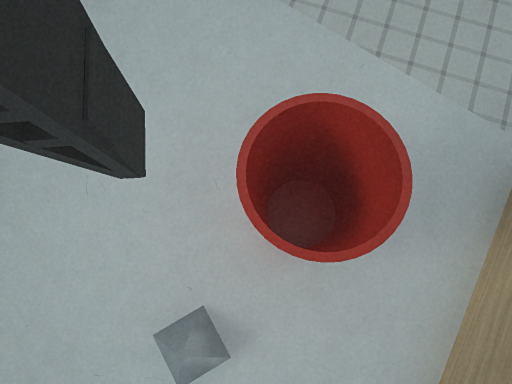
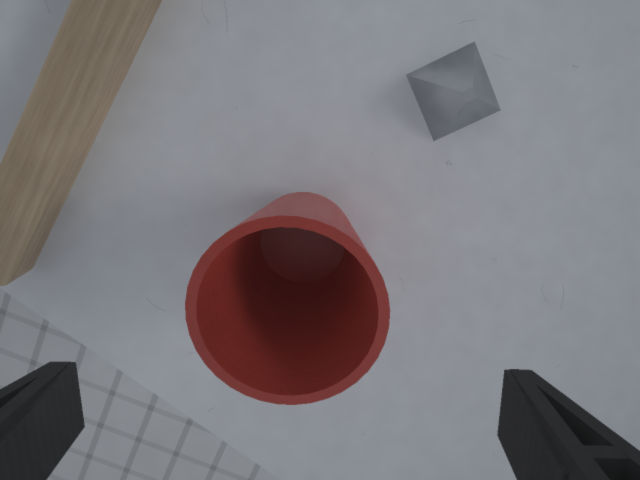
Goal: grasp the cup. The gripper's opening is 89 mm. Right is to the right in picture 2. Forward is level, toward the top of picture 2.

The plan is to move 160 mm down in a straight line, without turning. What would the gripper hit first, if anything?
The table
